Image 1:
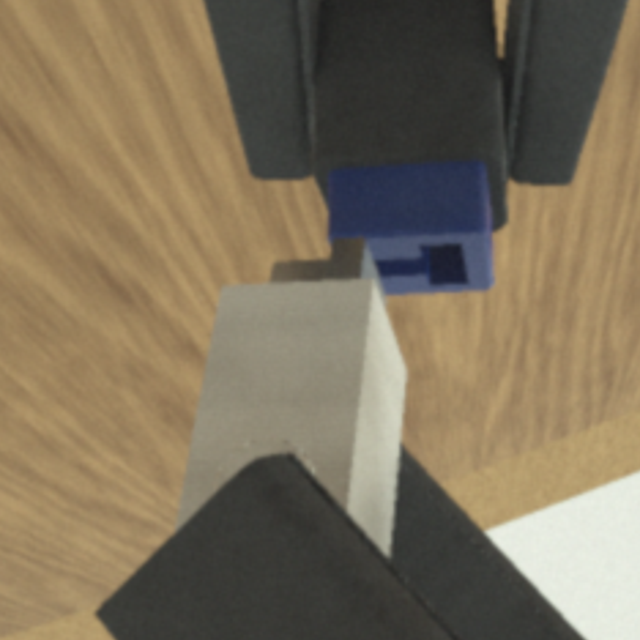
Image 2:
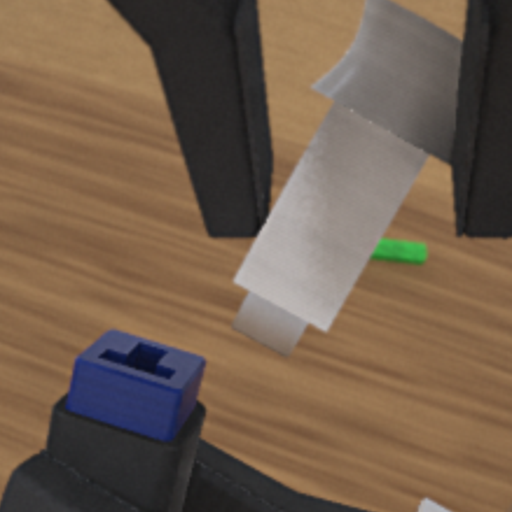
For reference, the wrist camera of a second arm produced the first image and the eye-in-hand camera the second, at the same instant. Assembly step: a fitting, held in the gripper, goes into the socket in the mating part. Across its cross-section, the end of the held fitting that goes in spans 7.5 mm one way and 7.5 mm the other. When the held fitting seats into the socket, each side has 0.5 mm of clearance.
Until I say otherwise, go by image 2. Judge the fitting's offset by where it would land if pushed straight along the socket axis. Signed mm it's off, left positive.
-12.7 mm

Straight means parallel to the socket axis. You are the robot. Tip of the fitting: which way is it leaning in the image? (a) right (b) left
b

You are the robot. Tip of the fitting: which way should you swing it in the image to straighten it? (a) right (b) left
a

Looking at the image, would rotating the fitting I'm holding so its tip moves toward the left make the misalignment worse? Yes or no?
Yes

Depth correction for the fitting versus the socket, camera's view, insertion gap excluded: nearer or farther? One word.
nearer

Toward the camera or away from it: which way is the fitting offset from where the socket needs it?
Away

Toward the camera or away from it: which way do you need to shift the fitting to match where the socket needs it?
Toward
